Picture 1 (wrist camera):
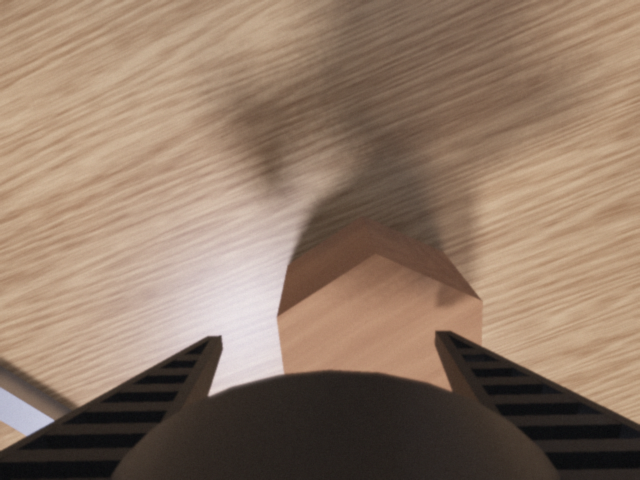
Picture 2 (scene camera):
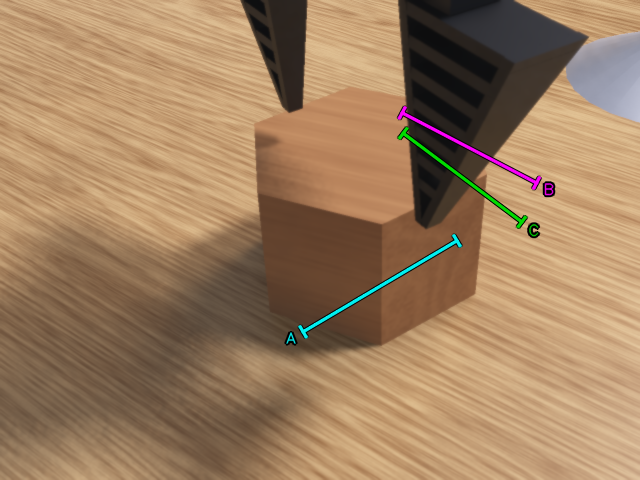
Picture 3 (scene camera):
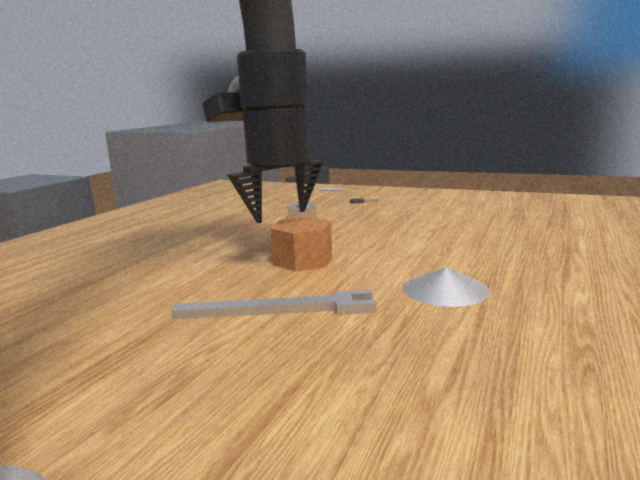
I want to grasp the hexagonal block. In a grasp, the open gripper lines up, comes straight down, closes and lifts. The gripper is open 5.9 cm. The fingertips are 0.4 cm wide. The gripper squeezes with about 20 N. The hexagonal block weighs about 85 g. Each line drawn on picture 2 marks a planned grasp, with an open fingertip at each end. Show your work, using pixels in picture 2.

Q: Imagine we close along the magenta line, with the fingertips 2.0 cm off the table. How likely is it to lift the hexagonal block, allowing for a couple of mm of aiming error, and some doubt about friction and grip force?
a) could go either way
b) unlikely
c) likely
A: Open fingertips: (402, 112) and (536, 182)
Way in: clear.
Between the pads: nothing. They close 1.2 cm to the side of it.
Answer: b
